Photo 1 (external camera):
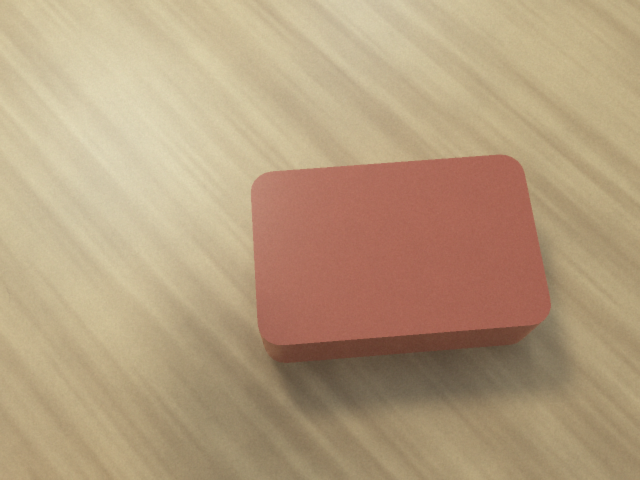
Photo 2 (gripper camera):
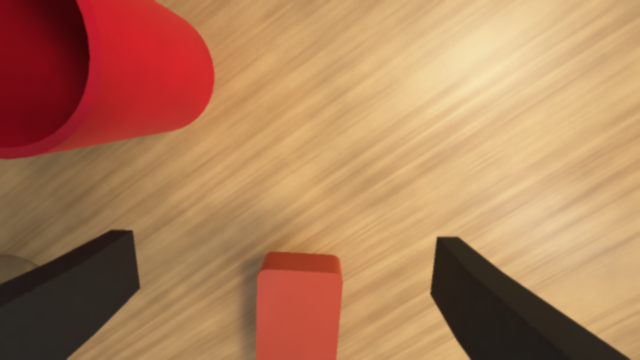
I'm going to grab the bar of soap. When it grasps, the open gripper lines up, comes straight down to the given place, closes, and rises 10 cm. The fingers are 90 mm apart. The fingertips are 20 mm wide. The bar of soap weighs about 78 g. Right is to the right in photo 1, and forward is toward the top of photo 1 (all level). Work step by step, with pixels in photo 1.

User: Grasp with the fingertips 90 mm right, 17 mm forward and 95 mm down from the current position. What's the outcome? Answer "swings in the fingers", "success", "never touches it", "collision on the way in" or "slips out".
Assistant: Open fingertips: (370, 107) and (418, 385)
Their height above the table: 11 mm
Way in: clear.
The fingers overlap it by 12 mm from their tips.
Width at the pads: 52 mm
Once gripped, the pads press on it head-on.
Weight: about 78 g
Center of mass: (392, 259), 1 mm horizontally from the middle of where it's gripped
The pads can hold that.
Answer: success
